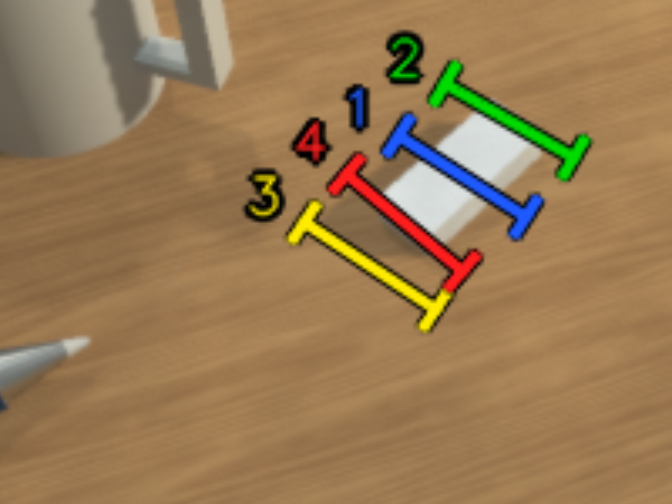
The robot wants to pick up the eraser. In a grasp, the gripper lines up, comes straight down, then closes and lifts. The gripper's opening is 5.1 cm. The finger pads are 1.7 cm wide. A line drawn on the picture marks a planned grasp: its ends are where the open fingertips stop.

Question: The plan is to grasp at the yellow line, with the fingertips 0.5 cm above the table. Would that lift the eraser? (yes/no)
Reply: no
